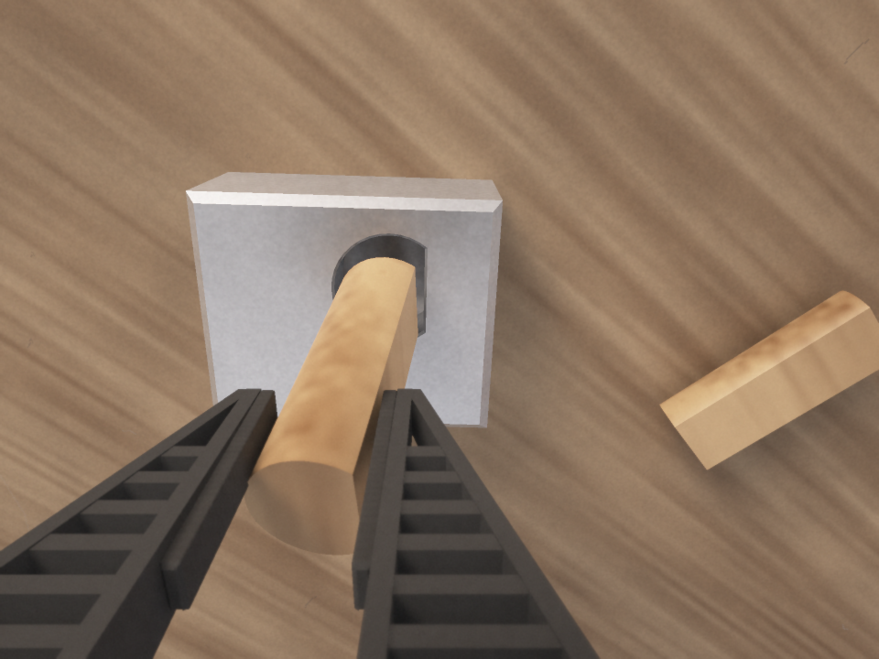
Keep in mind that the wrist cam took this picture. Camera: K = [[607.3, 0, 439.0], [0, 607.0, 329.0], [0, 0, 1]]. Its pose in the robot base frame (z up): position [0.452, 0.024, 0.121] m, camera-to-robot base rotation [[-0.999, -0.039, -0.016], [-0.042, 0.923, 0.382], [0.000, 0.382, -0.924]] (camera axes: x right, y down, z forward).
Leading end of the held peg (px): (388, 300)
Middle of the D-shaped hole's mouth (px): (389, 290)
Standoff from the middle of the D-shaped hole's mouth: 2.4 mm
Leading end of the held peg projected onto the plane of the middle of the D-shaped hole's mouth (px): (389, 296)
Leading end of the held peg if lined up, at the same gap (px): (388, 295)

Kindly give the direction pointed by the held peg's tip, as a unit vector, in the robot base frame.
[-0.11, -0.25, -0.96]

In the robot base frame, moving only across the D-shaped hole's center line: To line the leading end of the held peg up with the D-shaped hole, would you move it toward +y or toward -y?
-y

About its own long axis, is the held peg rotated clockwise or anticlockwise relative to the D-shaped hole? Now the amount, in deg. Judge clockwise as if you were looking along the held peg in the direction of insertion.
Anticlockwise, 2 deg

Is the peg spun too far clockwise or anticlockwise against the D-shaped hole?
anticlockwise

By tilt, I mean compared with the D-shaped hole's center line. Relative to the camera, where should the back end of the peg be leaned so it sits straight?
Toward the camera

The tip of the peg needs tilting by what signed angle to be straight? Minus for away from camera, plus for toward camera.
-15°

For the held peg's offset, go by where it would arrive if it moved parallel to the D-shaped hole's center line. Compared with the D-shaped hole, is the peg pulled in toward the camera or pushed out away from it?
Pushed out

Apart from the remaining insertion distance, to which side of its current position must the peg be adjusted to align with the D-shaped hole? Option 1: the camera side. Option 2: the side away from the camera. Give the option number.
1

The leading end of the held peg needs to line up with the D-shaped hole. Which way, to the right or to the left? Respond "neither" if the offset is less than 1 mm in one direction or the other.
neither

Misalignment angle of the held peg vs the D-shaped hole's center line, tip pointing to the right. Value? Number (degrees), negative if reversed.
3

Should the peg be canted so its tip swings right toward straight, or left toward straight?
Left

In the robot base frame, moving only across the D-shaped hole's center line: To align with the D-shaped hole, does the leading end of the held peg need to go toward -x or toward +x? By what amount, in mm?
+x, 0.1 mm

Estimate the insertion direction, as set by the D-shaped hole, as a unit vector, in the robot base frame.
[0.00, 0.00, -1.00]
